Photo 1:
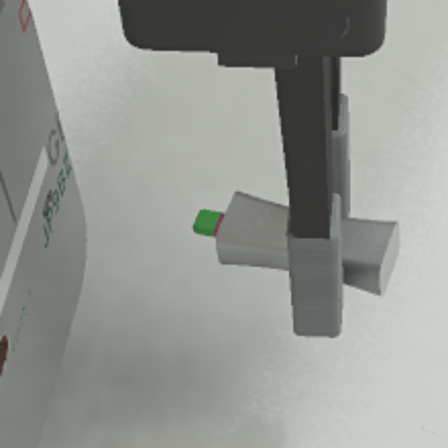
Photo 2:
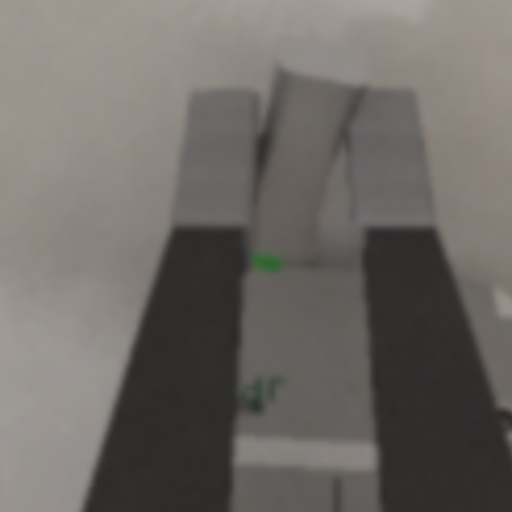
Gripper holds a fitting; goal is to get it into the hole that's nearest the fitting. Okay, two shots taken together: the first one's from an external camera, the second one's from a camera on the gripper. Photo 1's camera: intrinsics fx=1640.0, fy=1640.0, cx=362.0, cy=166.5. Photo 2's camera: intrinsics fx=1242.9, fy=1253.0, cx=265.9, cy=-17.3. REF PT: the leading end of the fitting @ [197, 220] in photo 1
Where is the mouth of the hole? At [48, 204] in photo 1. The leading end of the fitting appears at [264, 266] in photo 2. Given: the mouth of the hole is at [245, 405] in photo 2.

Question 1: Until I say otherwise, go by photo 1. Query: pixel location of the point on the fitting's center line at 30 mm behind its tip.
[357, 252]
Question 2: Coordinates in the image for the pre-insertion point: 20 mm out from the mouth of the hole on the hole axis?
[156, 213]
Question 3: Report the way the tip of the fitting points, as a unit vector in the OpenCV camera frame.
[-0.96, -0.18, 0.23]
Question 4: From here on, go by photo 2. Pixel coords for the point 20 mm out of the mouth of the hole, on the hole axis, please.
[251, 304]
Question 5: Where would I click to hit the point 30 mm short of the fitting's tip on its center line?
[313, 96]
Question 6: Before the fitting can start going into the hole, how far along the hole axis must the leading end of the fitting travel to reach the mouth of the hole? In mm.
28 mm
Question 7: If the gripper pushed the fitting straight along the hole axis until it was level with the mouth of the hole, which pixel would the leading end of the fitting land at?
[255, 410]
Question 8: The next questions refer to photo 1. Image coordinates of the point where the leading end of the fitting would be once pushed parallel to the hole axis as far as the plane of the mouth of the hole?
[45, 207]
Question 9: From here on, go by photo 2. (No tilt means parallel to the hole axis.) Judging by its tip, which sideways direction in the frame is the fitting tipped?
Left
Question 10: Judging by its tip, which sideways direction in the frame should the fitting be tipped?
Right
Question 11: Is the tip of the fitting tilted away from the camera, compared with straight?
Yes
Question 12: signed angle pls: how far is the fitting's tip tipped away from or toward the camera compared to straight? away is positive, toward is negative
+2.5°
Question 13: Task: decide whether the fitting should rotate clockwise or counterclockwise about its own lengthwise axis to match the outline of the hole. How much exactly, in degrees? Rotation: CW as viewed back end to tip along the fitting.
Can't tell exactly from this view: probably between 18.0° clockwise and 10.0° counterclockwise. I'd look again from closer, or from another side.
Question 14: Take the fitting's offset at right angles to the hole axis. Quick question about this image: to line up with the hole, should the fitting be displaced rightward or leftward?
It should be displaced leftward.
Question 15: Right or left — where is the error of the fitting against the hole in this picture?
Right
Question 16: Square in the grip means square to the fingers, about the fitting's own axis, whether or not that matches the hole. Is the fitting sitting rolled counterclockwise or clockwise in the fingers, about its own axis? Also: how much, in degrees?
Can't tell exactly from this view: somewhere between 23.0° clockwise and 5.0° counterclockwise. A closer look or another angle would help.
